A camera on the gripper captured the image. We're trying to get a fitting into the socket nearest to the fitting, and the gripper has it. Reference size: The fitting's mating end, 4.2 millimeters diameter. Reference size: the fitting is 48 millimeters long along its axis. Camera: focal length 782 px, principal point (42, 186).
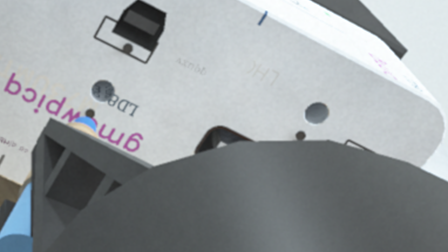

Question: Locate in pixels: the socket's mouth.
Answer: (102, 91)
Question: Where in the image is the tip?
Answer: (85, 126)
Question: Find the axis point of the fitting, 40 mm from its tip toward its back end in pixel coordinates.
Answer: (34, 232)
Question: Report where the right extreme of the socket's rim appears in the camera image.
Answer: (114, 91)
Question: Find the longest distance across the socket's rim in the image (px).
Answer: 24 px
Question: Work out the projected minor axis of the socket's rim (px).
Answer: 22 px
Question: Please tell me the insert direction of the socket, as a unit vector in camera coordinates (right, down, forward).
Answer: [0.07, -0.50, 0.86]
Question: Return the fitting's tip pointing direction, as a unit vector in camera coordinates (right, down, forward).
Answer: [0.21, -0.41, 0.89]
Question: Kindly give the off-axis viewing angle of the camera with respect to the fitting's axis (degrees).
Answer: 22.0°
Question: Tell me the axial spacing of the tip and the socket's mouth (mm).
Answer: 18.7 mm
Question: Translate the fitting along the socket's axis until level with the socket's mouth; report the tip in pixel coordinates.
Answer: (87, 84)
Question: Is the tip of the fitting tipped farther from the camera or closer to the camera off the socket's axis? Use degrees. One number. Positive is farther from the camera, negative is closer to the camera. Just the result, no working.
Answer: +5.1
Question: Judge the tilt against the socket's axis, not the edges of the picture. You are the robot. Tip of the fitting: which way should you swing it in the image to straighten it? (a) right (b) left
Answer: b
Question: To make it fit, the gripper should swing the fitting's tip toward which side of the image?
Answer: Left
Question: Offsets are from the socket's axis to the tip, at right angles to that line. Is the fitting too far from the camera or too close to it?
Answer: Too close to the camera, by 1.3 mm.
